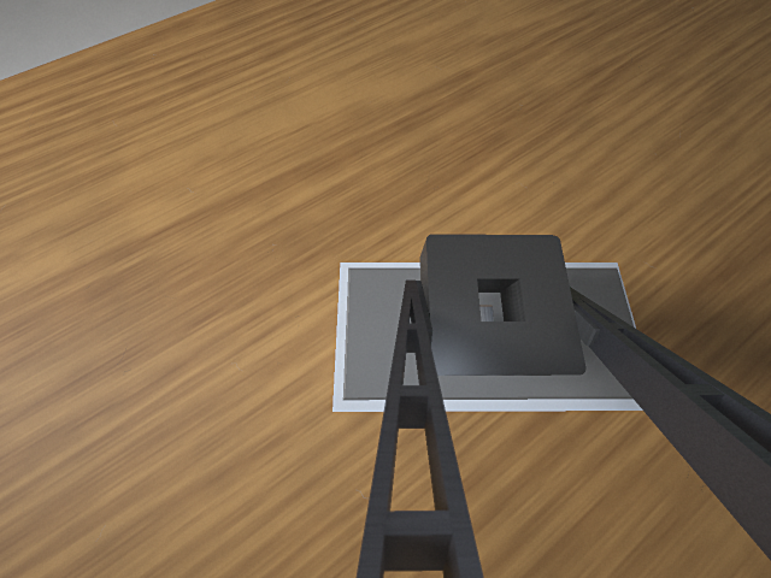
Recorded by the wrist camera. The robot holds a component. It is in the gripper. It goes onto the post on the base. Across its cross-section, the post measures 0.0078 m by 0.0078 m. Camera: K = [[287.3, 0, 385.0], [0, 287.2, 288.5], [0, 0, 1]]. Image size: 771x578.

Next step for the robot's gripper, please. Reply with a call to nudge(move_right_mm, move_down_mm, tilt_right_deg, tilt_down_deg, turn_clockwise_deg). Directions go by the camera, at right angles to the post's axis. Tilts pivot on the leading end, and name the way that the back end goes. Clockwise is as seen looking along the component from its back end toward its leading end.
nudge(-0.1, 1.6, -1, -2, 0)
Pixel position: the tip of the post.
(482, 316)
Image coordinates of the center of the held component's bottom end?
(483, 310)
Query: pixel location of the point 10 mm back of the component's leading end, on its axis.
(495, 303)
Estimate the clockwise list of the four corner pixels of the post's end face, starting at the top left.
(471, 306), (491, 306), (494, 326), (473, 326)
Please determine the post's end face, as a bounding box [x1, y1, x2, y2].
[471, 306, 494, 326]
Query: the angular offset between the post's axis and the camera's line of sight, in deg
23°
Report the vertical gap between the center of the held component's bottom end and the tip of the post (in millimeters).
1.2 mm
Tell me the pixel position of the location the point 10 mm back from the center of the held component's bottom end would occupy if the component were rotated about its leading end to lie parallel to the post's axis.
(494, 302)
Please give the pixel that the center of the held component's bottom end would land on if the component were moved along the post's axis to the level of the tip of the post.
(482, 311)
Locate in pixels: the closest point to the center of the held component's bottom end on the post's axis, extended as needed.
(484, 315)
